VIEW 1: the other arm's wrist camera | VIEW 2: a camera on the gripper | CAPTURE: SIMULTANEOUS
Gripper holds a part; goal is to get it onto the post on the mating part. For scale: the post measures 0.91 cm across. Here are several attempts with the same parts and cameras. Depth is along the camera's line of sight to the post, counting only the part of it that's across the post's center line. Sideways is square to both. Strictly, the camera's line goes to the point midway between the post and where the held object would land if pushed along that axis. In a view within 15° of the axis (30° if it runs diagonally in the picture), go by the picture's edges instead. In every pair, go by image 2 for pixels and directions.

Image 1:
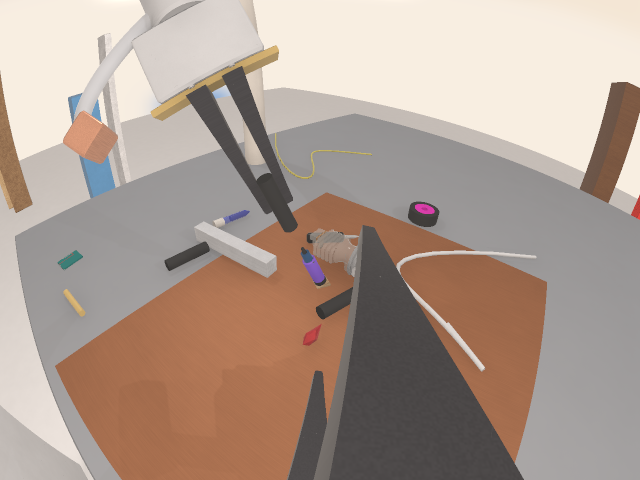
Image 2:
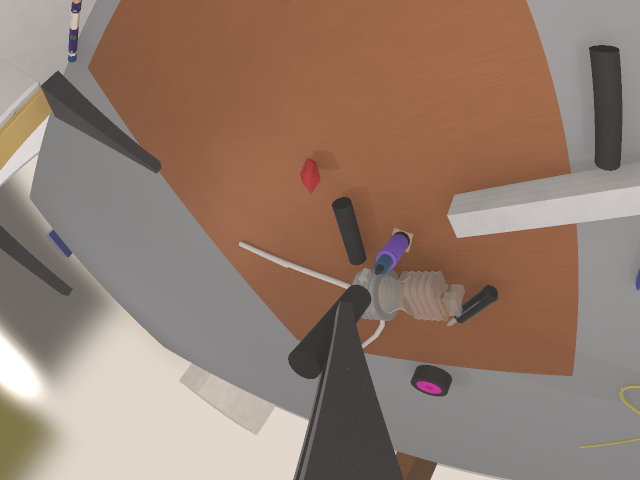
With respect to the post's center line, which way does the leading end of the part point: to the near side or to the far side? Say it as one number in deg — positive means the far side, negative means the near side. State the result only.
0
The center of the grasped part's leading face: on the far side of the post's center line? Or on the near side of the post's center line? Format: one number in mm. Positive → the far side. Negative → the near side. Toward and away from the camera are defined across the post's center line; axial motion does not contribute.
0
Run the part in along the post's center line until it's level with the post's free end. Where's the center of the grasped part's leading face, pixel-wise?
(376, 272)

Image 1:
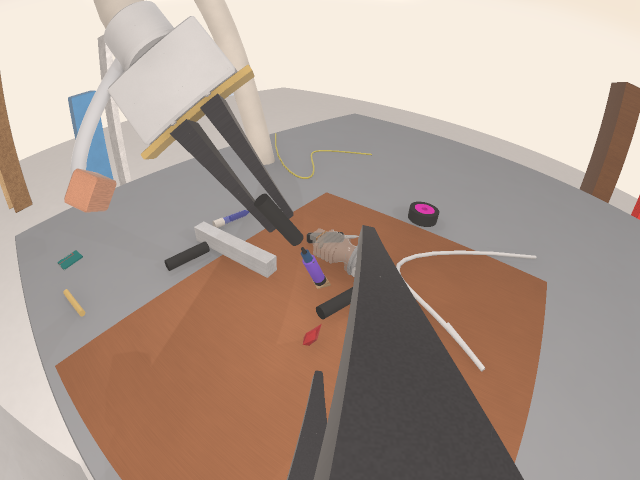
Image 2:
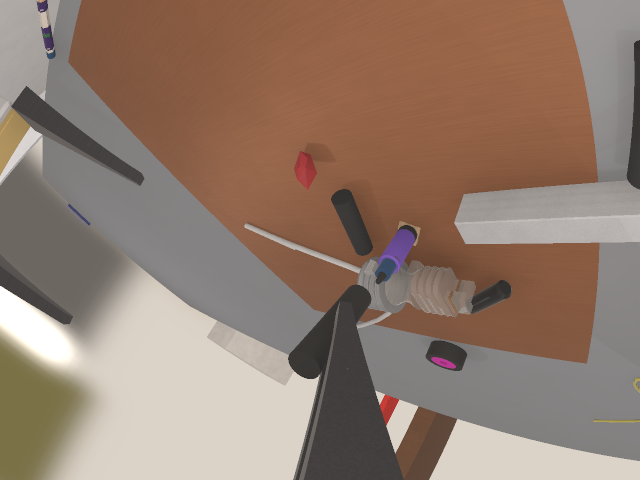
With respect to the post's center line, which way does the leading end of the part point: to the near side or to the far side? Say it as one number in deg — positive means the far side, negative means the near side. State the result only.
10
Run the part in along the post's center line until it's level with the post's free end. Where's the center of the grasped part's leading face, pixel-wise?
(370, 278)

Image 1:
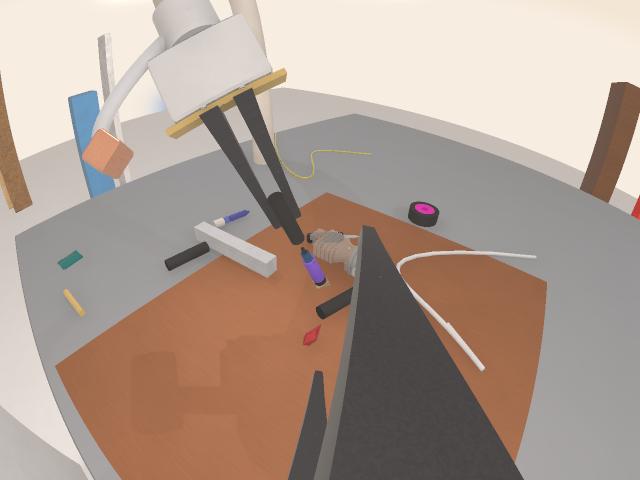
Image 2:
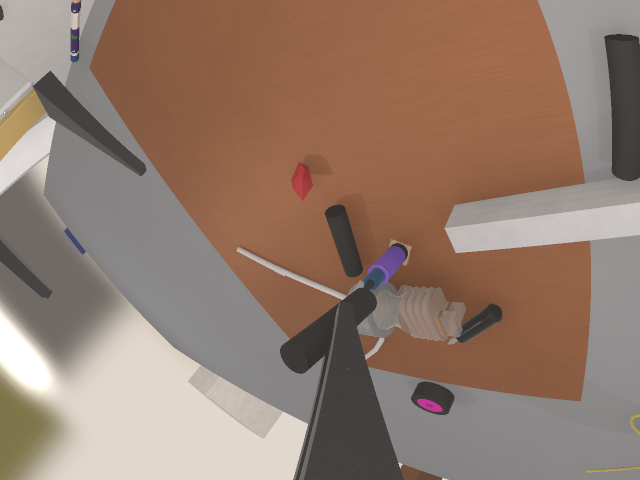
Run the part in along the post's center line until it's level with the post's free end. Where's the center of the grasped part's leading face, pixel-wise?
(371, 292)

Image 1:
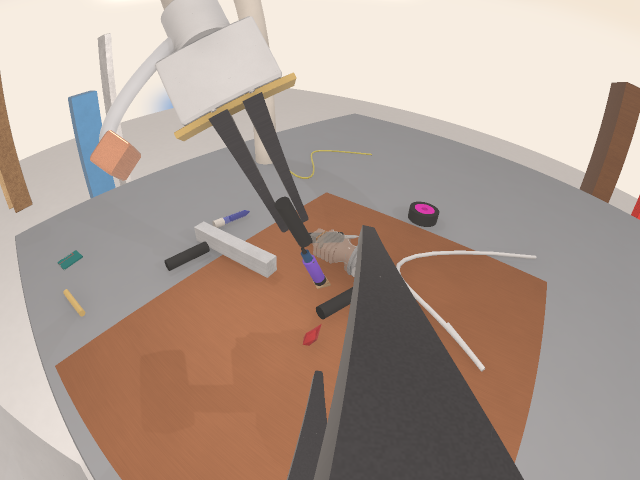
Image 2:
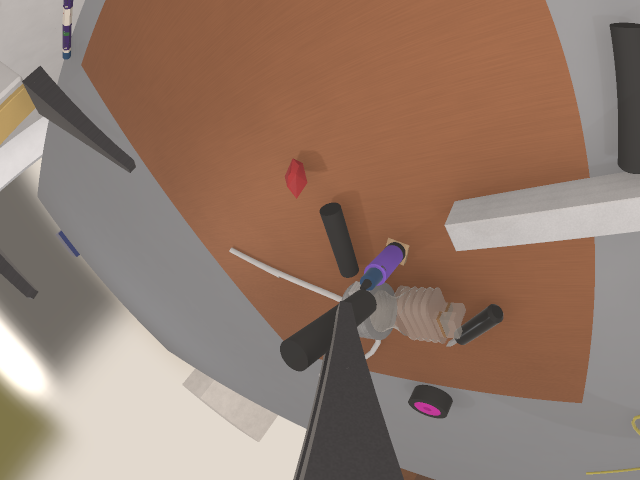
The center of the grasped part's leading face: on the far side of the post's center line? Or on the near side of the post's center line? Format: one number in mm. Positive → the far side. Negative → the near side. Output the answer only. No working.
4
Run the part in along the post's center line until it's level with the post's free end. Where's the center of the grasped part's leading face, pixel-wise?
(366, 300)
